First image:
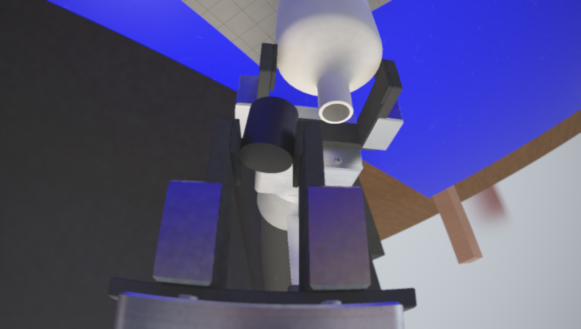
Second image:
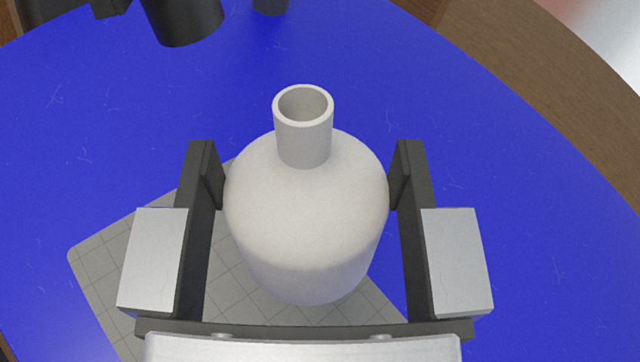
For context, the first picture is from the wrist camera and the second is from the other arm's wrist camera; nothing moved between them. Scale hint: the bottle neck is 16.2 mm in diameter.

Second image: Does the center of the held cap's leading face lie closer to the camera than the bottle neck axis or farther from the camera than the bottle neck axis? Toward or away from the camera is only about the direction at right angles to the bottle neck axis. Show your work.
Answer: The second image: leading end at (190, 26), bottle neck at (302, 103)
The first image: leading end at (274, 113), bottle neck at (336, 112)
Let g be the gap along the axis, d the offset away from the second image's camera, and s the offset to the right in the second image
s ≈ -26.0 mm
In the second image it looks 23.0 mm out along the axis: 0.72 g + 0.68 d + 0.13 s = 23.0
In the first image it looks -2.7 mm out along the axis: 0.76 g - 0.65 d + 0.06 s = -2.7
Solving: g = 16.6 mm, d = 21.2 mm
Final answer: Farther
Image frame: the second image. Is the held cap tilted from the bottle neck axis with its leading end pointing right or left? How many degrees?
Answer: 6° right
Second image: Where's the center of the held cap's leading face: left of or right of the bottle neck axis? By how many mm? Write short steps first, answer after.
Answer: Leading end at (190, 26), bottle neck at (302, 103)
Gap along the axis ≈ 16.6 mm
Pushed straight on, it lands at (203, 72)
Its miss has a component of 93.3 px left
Scale that way ≈ 3.59 px/mm
Offset = 93.3 / 3.59 = 26.0 mm
Final answer: 26.0 mm left
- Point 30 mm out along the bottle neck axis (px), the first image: (341, 167)
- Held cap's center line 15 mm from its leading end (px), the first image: (268, 143)
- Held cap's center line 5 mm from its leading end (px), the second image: (185, 11)
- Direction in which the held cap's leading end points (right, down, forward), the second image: [0.11, 0.54, 0.84]
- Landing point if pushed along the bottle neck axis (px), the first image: (275, 83)
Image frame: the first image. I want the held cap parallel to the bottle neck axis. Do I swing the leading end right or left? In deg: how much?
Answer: 6° left
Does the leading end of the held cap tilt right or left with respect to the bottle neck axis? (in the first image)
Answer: Right
